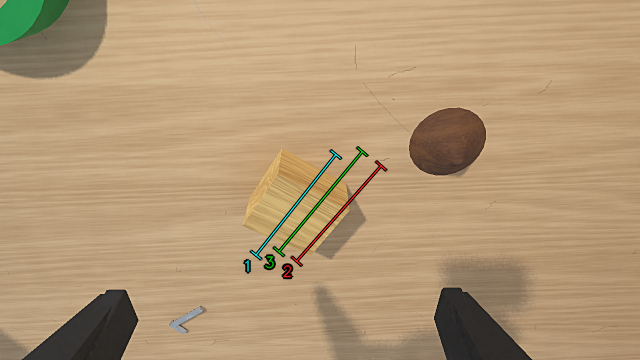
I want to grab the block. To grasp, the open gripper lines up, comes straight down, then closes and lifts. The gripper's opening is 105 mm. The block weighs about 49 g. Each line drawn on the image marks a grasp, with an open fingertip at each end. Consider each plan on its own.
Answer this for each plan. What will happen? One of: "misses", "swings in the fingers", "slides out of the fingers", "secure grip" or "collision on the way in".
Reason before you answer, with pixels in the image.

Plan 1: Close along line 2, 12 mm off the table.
Open fingertips: (296, 261) and (381, 165)
Way in: clear.
The fingers overlap it by 20 mm from their tips.
Width at the pads: 47 mm
Once gripped, the pads press on it head-on.
Weight: about 49 g
Center of mass: (296, 203), 26 mm horizontally from the middle of where it's gripped
The pads can hold that.
Answer: secure grip

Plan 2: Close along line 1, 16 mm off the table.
Open fingertips: (256, 255) and (335, 154)
Way in: clear.
The fingers overlap it by 16 mm from their tips.
Width at the pads: 47 mm
Once gripped, the pads press on it head-on.
Weight: about 49 g
Center of mass: (296, 203), 0 mm horizontally from the middle of where it's gripped
The pads can hold that.
Answer: secure grip
